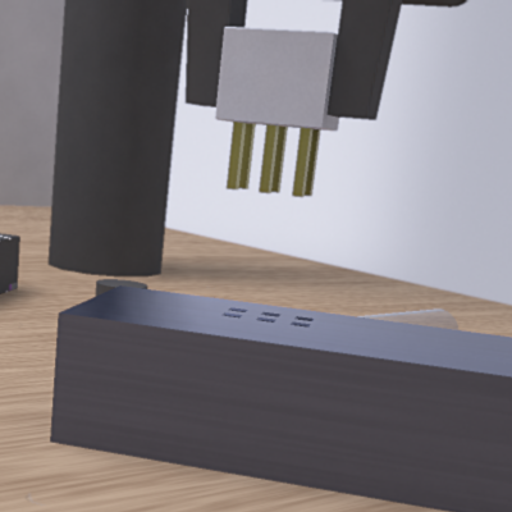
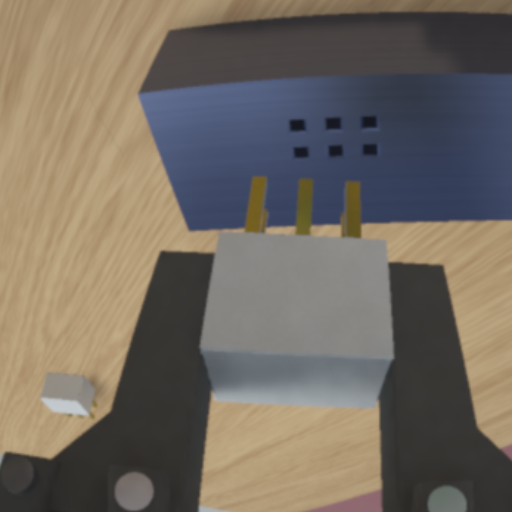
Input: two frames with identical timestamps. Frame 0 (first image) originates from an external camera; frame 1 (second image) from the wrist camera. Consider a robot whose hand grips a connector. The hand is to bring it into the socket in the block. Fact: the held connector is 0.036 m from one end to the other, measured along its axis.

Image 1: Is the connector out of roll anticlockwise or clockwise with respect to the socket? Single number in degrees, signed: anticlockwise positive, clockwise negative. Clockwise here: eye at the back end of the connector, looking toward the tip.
-8
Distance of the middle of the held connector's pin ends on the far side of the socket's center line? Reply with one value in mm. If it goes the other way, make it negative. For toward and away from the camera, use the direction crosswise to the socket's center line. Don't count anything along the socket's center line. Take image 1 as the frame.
9.6
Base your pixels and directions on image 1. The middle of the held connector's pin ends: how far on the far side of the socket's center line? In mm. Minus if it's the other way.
9.6
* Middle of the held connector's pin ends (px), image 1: (269, 192)
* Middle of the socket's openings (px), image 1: (268, 317)
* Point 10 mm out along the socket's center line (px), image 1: (273, 274)
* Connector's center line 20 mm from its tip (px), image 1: (279, 105)
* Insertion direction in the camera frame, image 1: [-0.09, 0.96, 0.26]
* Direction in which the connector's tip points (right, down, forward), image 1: [-0.09, 0.96, 0.26]
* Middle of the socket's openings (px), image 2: (334, 138)
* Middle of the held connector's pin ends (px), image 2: (305, 199)
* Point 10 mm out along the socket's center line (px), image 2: (334, 168)
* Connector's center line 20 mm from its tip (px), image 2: (300, 291)
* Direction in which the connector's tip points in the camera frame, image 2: [0.01, -0.81, 0.59]
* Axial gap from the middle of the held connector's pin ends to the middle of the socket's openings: 28.1 mm
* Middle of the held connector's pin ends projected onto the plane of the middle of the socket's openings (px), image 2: (310, 107)
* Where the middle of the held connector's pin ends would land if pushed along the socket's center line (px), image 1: (255, 308)
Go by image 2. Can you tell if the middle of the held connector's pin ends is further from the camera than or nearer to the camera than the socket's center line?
Nearer
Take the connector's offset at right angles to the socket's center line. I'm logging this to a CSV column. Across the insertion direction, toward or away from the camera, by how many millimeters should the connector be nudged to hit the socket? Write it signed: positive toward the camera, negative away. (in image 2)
-8.6
